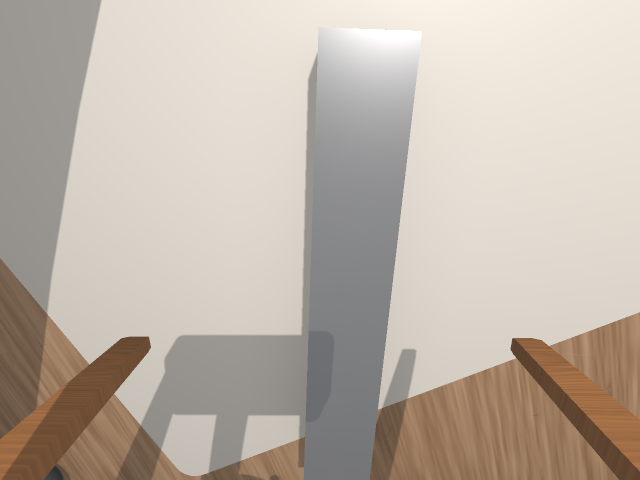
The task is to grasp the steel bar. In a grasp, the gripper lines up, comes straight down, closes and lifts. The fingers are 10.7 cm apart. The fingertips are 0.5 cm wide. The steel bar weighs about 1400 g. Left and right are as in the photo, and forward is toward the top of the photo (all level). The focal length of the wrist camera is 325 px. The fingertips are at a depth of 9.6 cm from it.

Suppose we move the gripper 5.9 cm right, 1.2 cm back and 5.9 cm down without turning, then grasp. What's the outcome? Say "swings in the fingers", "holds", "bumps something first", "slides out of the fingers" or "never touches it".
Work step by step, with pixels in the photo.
Open fingertips: (339, 292) and (566, 292)
Their height above the table: 1.3 cm
Way in: a finger hits the steel bar at (339, 305).
Answer: bumps something first

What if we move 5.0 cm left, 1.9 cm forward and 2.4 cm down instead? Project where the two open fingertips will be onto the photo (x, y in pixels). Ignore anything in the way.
(39, 254) and (339, 253)

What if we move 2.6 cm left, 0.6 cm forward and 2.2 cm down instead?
(107, 289) and (407, 289)

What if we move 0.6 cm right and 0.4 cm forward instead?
(166, 329) and (533, 331)
